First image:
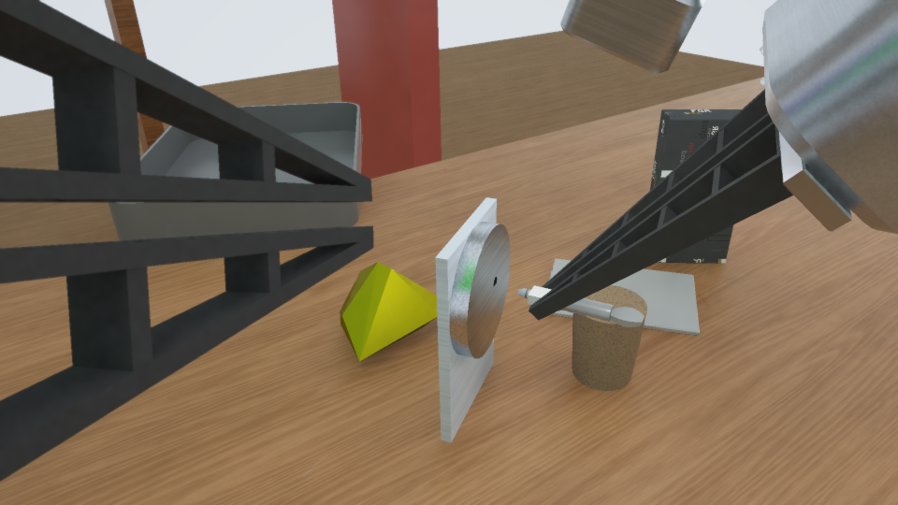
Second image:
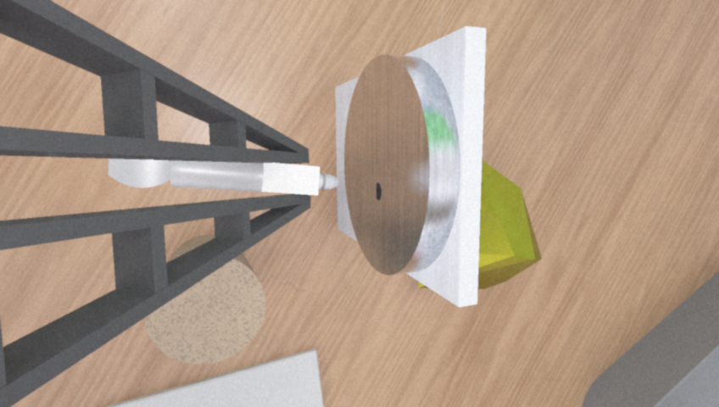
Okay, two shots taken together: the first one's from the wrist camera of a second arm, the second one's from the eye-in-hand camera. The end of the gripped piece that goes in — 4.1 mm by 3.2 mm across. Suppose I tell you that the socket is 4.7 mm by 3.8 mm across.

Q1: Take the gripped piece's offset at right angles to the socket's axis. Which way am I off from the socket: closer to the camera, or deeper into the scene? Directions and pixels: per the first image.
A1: Closer to the camera.

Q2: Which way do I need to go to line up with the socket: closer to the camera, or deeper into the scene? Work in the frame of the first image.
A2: Deeper into the scene.

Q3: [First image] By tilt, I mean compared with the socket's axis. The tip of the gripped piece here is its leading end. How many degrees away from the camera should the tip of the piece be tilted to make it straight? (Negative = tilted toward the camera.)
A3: -6°

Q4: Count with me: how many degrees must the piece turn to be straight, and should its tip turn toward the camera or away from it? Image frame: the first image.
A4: 6 degrees, toward the camera.

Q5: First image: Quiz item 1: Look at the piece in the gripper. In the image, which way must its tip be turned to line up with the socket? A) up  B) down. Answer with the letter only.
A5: B

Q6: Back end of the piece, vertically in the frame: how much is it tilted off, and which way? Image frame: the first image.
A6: 2°, down
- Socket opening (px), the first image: (495, 282)
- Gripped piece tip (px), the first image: (518, 291)
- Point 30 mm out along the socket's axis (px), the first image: (562, 294)
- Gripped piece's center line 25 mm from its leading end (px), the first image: (573, 304)
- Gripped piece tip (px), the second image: (337, 182)
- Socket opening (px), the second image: (378, 191)
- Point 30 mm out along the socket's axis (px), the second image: (268, 196)
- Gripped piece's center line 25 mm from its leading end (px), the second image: (242, 175)
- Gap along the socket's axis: 11 mm
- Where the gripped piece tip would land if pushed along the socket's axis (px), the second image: (376, 181)
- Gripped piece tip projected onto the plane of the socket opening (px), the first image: (493, 287)

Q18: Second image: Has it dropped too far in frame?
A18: No
